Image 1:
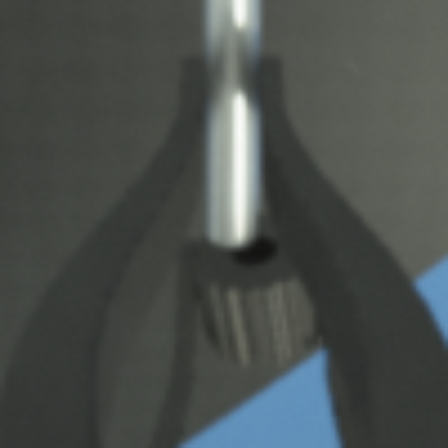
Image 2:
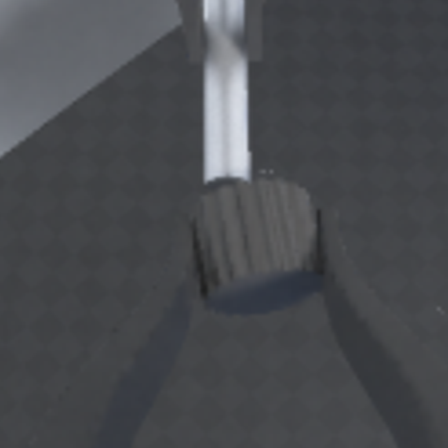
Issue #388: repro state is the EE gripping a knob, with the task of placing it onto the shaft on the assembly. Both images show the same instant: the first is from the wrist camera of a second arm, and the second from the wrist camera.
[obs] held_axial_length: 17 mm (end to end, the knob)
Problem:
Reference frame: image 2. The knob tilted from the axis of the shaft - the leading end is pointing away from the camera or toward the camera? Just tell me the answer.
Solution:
Away
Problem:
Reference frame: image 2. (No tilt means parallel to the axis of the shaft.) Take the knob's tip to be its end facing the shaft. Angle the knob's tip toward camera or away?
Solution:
toward
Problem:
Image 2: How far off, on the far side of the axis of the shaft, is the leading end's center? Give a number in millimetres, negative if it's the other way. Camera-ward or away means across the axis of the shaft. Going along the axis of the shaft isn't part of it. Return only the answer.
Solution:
0
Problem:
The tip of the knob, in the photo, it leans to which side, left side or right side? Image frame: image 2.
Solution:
left
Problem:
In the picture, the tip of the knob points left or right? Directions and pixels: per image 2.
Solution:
left
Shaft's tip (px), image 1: [232, 231]
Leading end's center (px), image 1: [254, 250]
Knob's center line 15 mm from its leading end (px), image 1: [265, 315]
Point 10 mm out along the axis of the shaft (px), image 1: [232, 274]
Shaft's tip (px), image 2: [227, 184]
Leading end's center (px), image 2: [249, 207]
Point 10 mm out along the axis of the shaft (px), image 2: [228, 235]
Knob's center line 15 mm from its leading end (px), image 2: [263, 282]
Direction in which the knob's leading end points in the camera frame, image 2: [-0.15, -0.86, 0.49]
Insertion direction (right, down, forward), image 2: [-0.01, -0.91, 0.42]
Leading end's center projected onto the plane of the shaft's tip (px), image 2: [248, 184]
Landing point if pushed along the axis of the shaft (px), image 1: [254, 230]
